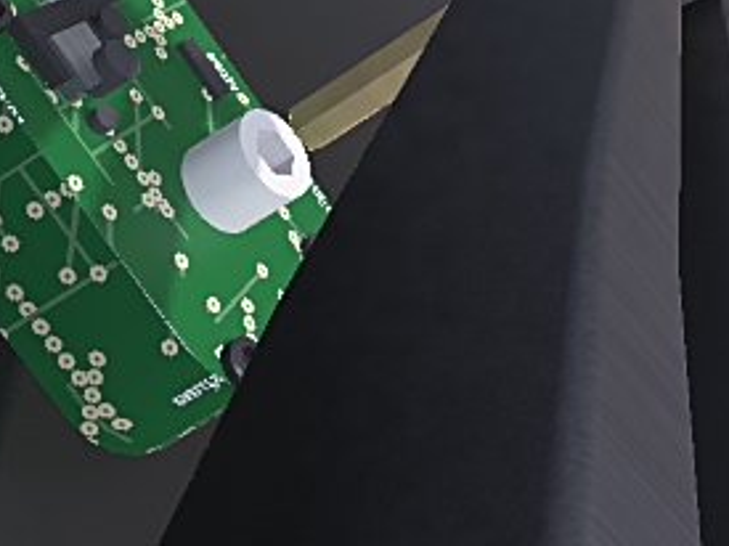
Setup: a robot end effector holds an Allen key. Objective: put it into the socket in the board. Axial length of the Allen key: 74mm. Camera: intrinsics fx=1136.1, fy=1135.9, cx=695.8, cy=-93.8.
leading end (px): (304, 129)
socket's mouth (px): (275, 152)
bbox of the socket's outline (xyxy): [256, 129, 294, 175]
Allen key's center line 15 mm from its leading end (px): (393, 71)
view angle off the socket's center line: 59°
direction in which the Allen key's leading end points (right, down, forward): [-0.83, 0.54, 0.13]
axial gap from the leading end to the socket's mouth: 5.3 mm
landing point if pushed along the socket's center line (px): (273, 148)

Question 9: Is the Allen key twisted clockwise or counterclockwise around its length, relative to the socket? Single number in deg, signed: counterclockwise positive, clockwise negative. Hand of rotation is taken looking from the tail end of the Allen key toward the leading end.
20

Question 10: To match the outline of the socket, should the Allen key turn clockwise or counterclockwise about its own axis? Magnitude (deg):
clockwise, 20°

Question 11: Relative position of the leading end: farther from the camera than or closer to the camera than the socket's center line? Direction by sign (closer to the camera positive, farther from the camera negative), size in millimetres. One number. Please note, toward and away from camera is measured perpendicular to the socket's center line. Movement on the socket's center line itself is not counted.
0.0
